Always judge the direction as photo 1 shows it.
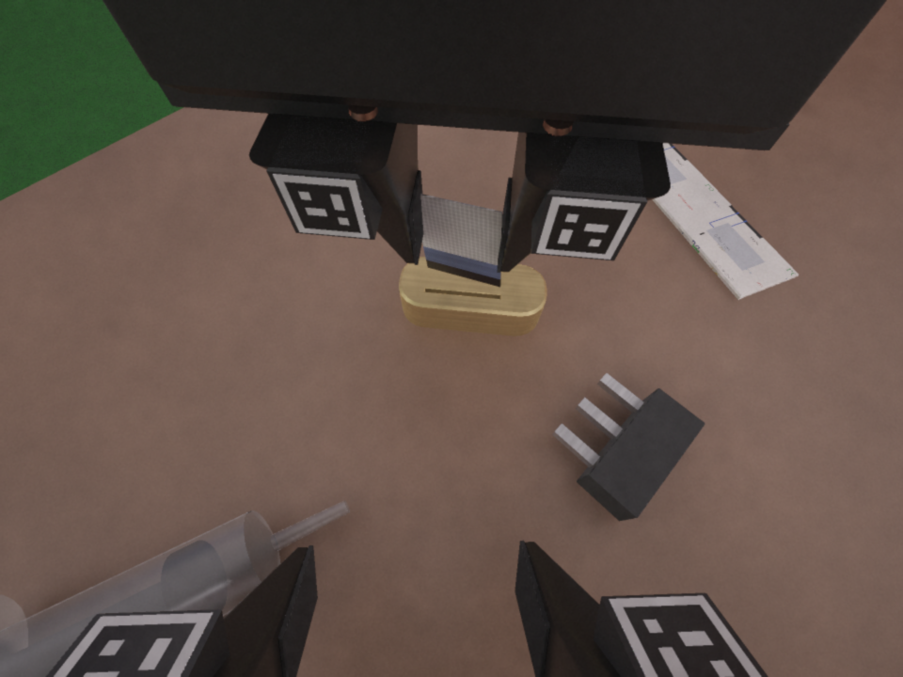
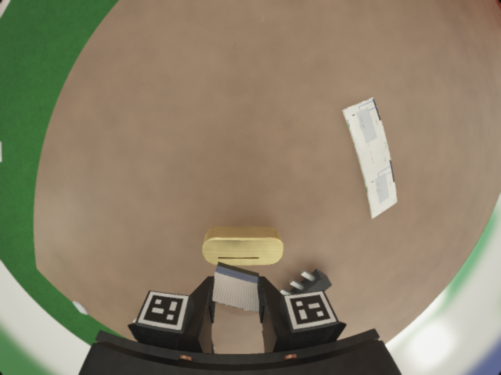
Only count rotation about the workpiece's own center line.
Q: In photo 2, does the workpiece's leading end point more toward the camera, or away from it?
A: Away
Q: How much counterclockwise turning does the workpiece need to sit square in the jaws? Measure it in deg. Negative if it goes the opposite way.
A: 17
